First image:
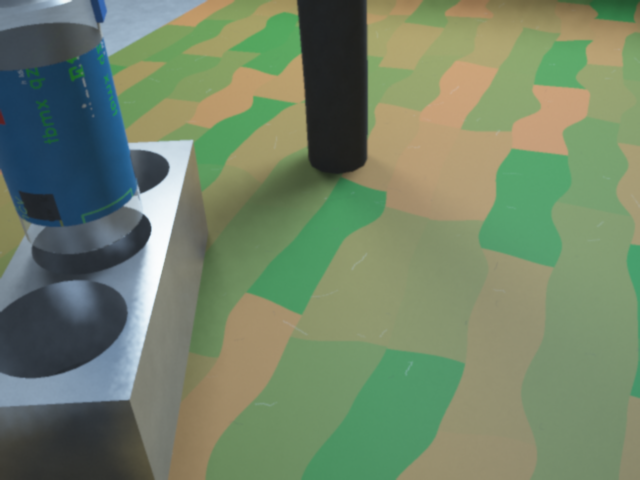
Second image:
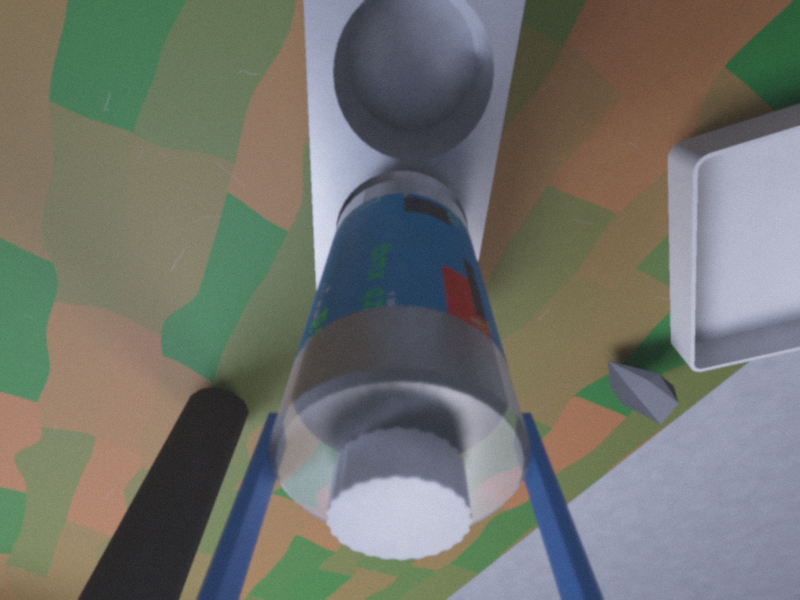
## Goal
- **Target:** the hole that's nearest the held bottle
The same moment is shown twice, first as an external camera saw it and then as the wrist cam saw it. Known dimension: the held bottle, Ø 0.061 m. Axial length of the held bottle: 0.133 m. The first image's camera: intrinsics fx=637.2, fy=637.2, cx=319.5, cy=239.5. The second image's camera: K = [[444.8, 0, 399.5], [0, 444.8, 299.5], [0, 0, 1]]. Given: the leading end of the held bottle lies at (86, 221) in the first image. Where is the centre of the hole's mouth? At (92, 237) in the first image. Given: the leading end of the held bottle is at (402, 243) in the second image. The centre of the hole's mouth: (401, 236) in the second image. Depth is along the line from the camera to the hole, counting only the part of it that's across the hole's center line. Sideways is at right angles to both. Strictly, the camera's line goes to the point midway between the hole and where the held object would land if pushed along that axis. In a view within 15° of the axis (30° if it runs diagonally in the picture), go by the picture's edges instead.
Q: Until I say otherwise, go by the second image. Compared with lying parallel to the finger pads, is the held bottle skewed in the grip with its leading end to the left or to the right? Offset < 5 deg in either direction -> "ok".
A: ok
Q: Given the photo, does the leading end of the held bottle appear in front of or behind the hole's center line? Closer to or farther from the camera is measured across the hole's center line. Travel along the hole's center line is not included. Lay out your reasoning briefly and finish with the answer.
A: The second image: leading end at (402, 243), hole at (401, 236)
The first image: leading end at (86, 221), hole at (92, 237)
Let g be the gap along the axis, d the offset away from the second image's camera, and s the offset to the right in the second image
s ≈ 0.2 mm
In the second image it looks 3.1 mm out along the axis: 0.42 g + 0.91 d = 3.1
In the first image it looks 9.2 mm out along the axis: 0.84 g + 0.52 d + 0.18 s = 9.2
Solving: g = 12.3 mm, d = -2.3 mm
Answer: In front
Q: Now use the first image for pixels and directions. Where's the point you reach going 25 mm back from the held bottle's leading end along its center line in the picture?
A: (74, 181)
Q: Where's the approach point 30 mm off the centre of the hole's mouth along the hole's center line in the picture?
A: (78, 191)
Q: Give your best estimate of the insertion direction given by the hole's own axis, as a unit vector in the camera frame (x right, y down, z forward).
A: [0.03, 0.80, 0.60]
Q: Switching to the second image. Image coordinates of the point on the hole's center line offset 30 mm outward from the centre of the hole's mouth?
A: (401, 266)
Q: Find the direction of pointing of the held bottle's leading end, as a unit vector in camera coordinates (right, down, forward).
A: [0.01, -0.55, 0.84]
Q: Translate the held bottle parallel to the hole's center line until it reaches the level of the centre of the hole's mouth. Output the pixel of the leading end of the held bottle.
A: (402, 232)
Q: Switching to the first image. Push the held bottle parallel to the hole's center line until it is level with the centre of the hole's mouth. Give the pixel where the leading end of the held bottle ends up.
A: (91, 239)
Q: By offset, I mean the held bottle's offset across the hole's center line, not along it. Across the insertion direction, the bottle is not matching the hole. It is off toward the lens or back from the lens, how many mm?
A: Toward the lens, 2.1 mm.
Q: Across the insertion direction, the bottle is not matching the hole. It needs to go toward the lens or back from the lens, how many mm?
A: Back from the lens, 2.1 mm.
